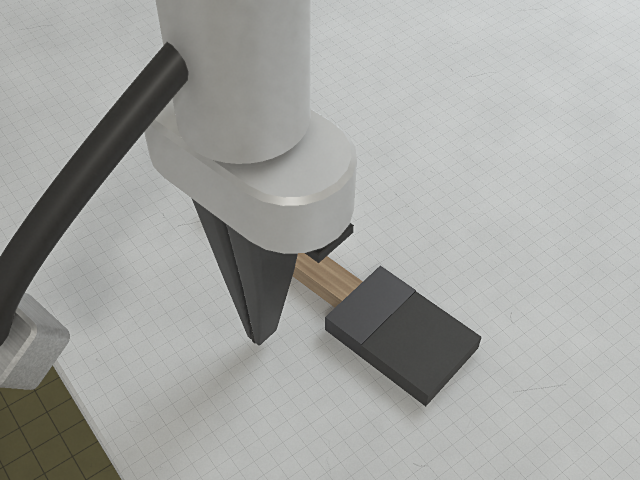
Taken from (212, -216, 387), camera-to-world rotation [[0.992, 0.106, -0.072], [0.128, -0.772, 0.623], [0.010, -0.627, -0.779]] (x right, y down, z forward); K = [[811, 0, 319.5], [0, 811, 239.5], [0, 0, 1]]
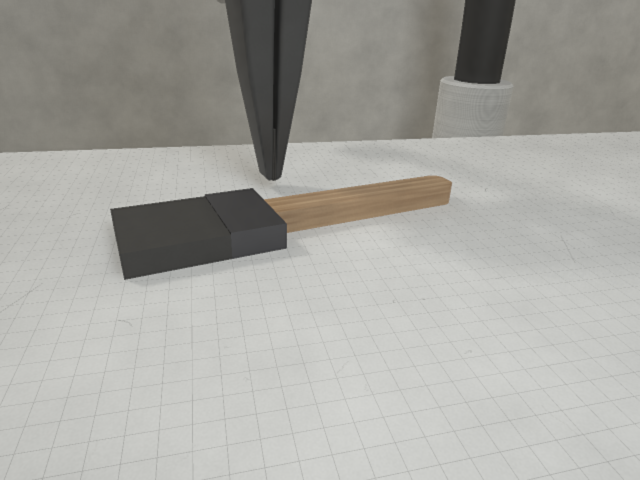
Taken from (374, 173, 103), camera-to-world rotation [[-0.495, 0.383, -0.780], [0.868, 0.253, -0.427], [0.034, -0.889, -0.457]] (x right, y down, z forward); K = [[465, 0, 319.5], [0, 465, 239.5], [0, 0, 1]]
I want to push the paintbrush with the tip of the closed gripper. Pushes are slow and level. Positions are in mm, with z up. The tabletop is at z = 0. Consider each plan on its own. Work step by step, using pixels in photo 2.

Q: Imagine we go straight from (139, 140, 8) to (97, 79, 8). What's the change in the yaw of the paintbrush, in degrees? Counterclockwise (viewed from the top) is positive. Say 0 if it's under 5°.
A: Center of mass: (270, 216)
Path: (481, 213) to (400, 170)
Looking along the push, its line passes 102 mm right of the center of mass.
Pushing on the right turns it counterclockwise.
Answer: 21

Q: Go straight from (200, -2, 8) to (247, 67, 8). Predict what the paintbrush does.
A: Center of mass: (270, 216)
Path: (193, 190) to (239, 260)
Looking along the push, its line passes 29 mm right of the center of mass.
Pushing on the right turns it counterclockwise.
Answer: It slides, and turns counterclockwise by about 35° (seen from above).
